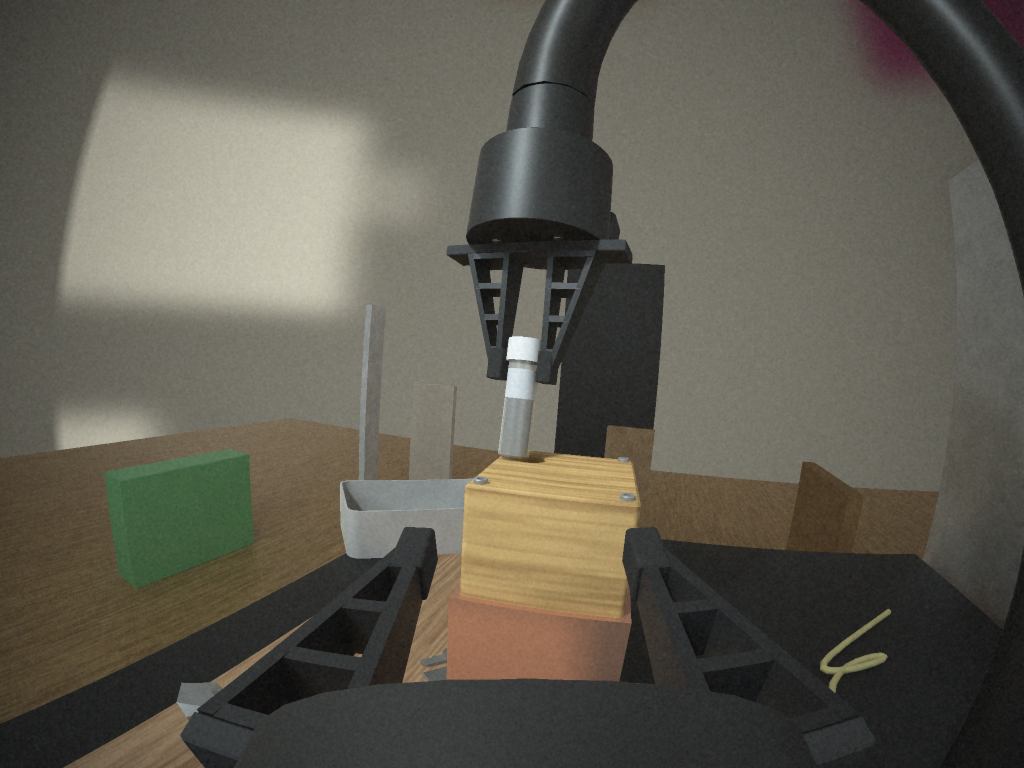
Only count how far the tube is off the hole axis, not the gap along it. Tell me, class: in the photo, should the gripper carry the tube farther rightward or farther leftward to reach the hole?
It should carry it farther rightward.

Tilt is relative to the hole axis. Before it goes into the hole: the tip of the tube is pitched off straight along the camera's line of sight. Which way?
Toward the lens

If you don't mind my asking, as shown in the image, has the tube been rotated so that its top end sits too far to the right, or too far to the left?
Its top end sits 2° too far to the right.
